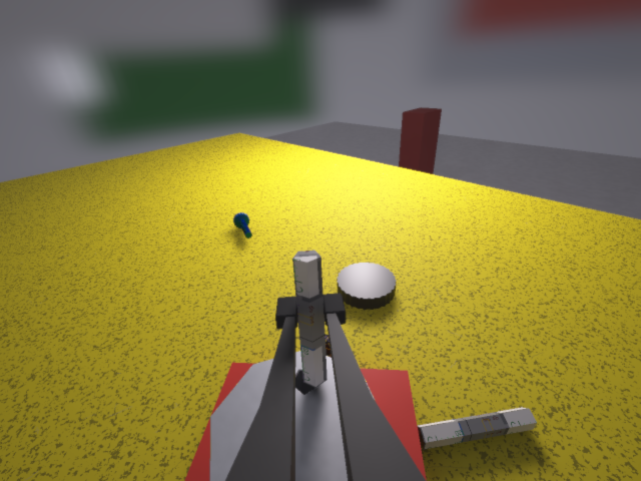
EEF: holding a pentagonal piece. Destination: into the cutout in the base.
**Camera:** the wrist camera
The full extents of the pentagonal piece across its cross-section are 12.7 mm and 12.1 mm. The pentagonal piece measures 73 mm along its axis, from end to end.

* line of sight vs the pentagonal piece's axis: 43°
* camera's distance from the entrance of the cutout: 18.4 cm
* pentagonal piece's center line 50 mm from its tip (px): (309, 299)
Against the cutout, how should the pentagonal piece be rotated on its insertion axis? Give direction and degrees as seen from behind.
Clockwise 10°
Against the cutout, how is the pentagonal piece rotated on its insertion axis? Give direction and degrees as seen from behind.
Anticlockwise 10°
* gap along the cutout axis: 4 mm
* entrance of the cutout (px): (305, 380)
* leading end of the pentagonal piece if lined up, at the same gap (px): (305, 376)
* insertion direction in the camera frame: [0.06, 0.86, 0.51]
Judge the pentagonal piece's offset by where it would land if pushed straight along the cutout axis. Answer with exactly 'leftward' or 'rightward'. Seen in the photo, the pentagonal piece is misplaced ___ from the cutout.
rightward
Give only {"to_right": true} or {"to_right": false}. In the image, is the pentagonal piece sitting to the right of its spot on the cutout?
{"to_right": true}
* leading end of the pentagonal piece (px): (315, 377)
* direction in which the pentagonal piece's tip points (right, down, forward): [0.05, 0.92, 0.38]
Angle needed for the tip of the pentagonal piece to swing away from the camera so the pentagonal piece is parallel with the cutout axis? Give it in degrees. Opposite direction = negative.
8
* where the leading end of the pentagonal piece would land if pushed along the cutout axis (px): (315, 381)
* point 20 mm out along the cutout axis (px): (302, 356)
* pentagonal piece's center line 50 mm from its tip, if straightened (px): (307, 308)
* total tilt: 8°
